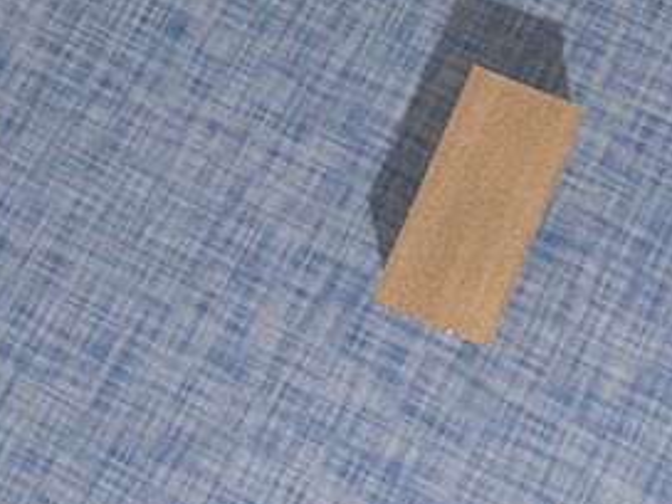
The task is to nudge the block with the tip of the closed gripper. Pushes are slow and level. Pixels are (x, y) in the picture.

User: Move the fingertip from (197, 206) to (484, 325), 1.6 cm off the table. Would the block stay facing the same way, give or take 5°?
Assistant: No.
